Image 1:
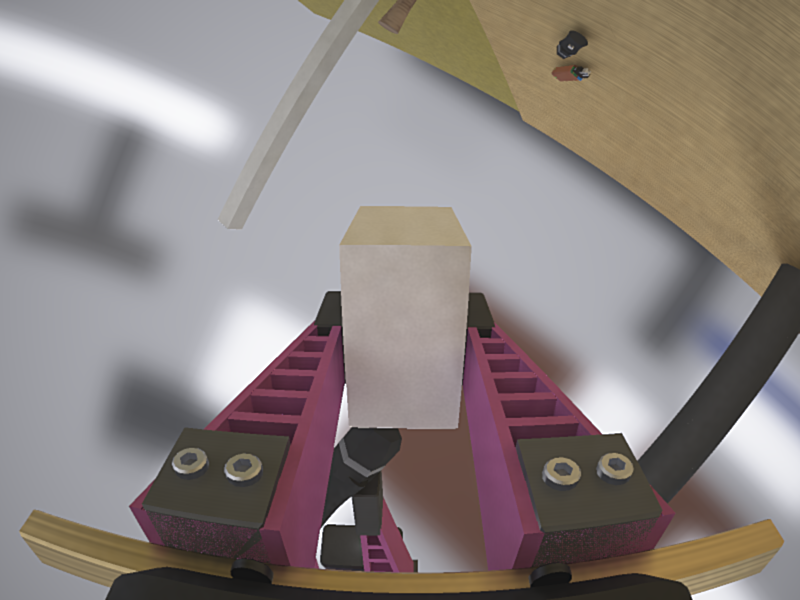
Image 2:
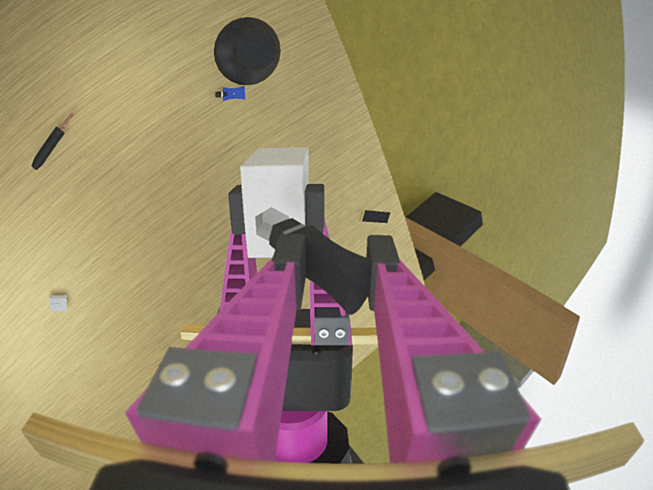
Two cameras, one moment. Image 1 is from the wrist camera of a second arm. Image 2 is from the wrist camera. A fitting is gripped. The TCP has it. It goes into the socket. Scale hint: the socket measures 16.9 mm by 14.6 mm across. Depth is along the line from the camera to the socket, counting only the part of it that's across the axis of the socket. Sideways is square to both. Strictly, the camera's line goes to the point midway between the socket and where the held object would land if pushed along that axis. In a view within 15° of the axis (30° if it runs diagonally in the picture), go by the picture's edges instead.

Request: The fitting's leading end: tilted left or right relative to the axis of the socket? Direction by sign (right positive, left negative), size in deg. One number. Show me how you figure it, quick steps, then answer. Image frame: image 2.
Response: Leading end at (281, 233)
30 mm back along its center line: (325, 263)
If it were straight, that would be at (271, 270)
The difference has a component of 49.9 px right
At about 3.11 px/mm, that's 49.9 / 3.11 = 16.0 mm
Its tail end leans asin(16.0 / 30) = 32° that way, so its leading end points left
=> -32
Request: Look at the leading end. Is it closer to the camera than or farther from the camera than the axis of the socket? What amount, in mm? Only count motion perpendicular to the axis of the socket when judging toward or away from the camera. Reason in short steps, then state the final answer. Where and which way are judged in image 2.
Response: Image 2: leading end at (281, 233), socket at (272, 225)
Image 1: leading end at (385, 427), socket at (406, 392)
Let g be the gap along the axis, d the offset away from image 2's camera, and s the offset to the right in image 2
s ≈ 4.6 mm
In image 2 it looks 1.6 mm out along the axis: 0.39 g + 0.92 d - 0.03 s = 1.6
In image 1 it looks 10.0 mm out along the axis: 0.83 g + 0.53 d + 0.2 s = 10.0
Solving: g = 13.3 mm, d = -3.8 mm
=> Closer, 3.8 mm
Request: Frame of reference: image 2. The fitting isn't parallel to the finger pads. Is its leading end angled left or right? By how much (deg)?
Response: Left, 36°
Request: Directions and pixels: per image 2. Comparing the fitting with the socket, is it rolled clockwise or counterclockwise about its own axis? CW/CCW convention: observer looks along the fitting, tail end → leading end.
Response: Clockwise
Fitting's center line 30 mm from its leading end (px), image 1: (333, 486)
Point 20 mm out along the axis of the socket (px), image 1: (405, 449)
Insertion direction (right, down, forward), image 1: [0.01, -0.93, -0.38]
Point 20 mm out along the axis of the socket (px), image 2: (265, 245)
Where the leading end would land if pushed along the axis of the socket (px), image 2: (285, 221)
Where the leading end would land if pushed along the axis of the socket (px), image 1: (385, 388)
